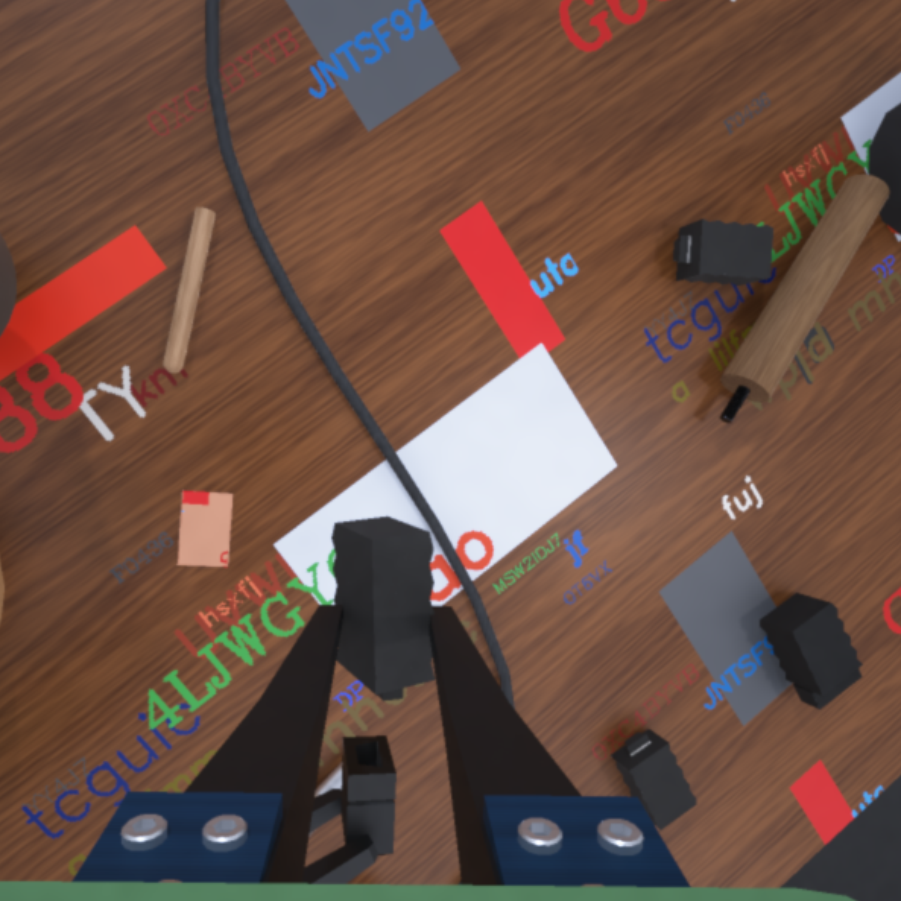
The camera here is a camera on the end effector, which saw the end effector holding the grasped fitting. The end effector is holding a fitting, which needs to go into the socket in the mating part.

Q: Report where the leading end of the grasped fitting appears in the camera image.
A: (384, 692)
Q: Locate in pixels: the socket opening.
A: (368, 754)
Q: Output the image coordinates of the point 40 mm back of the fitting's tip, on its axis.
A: (380, 539)
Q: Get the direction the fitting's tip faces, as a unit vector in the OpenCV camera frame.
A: [0.02, 0.98, 0.18]
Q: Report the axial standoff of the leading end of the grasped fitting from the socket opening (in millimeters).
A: 19.7 mm
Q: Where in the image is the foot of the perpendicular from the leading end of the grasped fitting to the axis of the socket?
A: (370, 684)
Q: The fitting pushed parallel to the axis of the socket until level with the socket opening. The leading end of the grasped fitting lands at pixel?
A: (381, 763)
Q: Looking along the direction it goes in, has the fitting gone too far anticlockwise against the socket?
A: Yes
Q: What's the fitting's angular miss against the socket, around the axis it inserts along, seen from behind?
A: 19 degrees counterclockwise
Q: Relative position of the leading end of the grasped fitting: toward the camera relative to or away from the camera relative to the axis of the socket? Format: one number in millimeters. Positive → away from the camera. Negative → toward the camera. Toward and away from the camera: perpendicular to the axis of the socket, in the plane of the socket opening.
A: -4.5
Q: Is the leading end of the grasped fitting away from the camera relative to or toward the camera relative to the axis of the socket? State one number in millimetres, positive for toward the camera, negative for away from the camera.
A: +4.5
